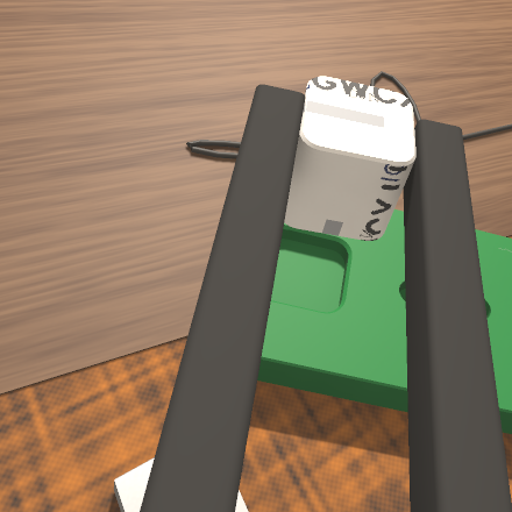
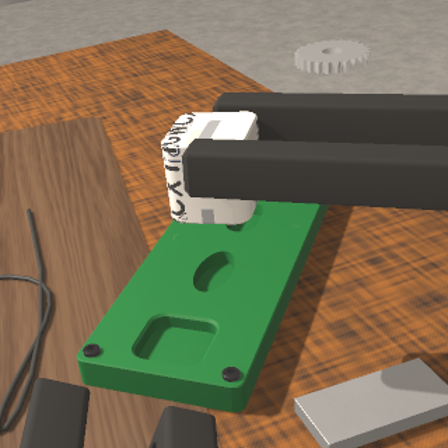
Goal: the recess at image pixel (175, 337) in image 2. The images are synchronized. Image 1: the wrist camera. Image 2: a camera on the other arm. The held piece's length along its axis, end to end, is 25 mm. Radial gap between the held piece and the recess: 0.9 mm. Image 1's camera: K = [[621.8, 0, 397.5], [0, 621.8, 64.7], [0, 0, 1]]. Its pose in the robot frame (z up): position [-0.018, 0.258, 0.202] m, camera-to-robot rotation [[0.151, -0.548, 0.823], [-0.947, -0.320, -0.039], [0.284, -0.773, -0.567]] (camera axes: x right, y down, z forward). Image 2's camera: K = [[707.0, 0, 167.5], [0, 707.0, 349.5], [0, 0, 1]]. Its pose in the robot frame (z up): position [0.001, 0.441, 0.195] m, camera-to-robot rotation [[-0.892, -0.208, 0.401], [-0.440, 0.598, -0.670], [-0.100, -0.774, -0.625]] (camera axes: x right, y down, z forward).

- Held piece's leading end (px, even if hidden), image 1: (334, 195)
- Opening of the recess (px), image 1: (305, 266)
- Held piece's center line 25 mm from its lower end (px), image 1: (360, 117)
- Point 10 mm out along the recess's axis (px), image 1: (311, 248)
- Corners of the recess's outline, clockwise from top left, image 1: (273, 224), (351, 242), (340, 314), (253, 294)
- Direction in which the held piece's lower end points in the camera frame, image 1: [-0.28, 0.79, 0.54]
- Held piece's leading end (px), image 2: (217, 205)
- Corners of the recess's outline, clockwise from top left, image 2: (155, 312), (220, 321), (197, 366), (129, 354)
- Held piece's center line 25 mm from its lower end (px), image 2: (210, 128)
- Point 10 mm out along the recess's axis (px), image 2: (173, 316)
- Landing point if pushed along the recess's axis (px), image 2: (226, 347)
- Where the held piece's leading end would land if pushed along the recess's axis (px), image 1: (289, 324)
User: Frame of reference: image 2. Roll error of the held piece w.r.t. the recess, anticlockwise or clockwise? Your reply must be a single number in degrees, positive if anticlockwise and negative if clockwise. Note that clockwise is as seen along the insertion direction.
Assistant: 4
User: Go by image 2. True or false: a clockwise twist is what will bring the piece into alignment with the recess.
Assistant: True
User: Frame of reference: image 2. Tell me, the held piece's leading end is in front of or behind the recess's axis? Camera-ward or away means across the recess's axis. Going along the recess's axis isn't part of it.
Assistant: In front
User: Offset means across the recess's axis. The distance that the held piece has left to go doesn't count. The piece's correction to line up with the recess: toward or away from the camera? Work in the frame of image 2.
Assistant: Away
